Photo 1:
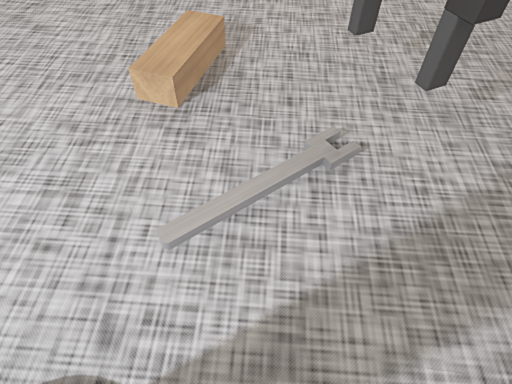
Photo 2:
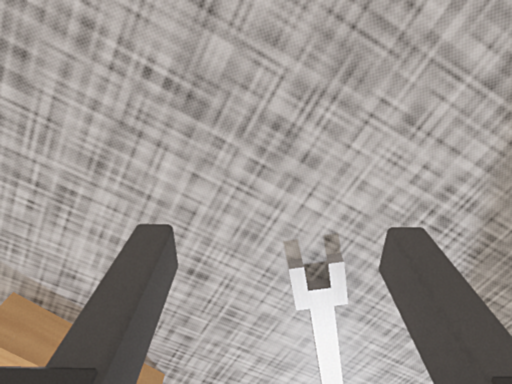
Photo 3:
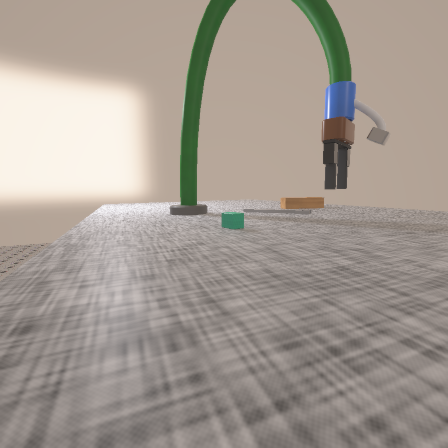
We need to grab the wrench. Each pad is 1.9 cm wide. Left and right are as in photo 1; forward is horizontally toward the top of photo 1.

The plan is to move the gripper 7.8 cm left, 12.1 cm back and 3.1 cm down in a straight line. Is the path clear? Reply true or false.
true
